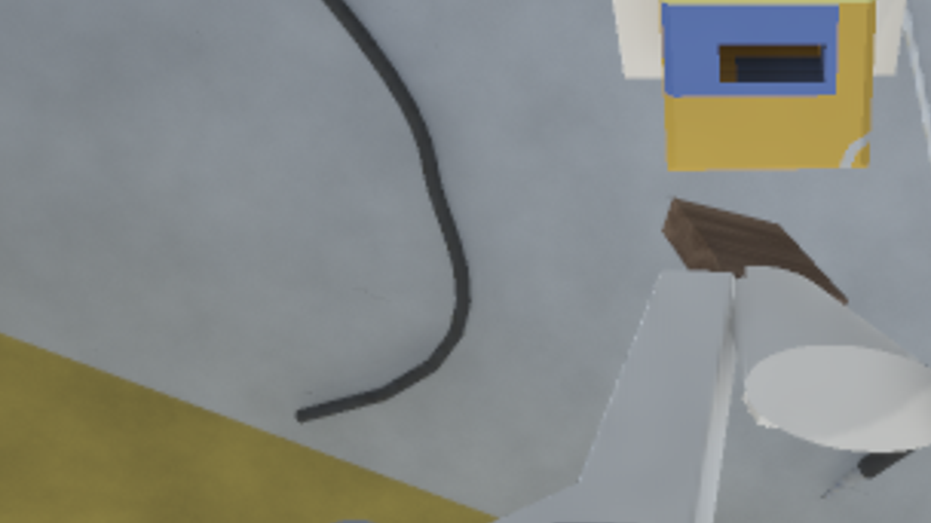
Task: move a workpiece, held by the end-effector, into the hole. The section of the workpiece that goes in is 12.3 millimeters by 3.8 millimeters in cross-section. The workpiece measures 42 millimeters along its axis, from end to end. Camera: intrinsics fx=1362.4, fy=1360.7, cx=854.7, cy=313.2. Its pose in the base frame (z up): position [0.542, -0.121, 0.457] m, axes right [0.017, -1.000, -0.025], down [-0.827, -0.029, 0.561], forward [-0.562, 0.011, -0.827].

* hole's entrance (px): (772, 63)
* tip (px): (720, 226)
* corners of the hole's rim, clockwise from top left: (718, 44), (826, 43), (825, 82), (719, 83)
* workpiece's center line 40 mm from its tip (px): (848, 387)
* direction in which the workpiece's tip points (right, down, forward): [-0.34, -0.38, 0.86]
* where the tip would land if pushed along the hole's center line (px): (713, 63)
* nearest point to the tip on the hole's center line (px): (792, 224)

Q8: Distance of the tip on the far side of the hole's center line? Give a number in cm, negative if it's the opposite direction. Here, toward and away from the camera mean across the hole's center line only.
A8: -0.05

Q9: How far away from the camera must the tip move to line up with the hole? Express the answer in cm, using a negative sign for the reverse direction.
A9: +0.05

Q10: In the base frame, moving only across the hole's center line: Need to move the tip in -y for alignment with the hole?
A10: yes

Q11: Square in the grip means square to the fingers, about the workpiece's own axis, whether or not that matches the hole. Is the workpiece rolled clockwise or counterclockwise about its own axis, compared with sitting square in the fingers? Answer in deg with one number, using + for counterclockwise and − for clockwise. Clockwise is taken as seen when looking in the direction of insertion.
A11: -19

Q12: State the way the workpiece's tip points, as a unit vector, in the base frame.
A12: [-0.17, 0.37, -0.92]

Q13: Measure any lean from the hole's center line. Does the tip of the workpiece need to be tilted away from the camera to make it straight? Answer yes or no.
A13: no

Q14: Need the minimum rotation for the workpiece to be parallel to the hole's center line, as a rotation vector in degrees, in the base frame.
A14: [-14, -10, -1]

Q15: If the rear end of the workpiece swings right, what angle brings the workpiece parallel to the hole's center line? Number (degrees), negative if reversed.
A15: -15

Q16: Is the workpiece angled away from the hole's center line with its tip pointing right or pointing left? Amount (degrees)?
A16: left, 15 degrees

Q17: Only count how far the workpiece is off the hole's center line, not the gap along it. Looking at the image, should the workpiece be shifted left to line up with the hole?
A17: No

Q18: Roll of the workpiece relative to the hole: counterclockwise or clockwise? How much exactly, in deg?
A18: clockwise, 22 degrees
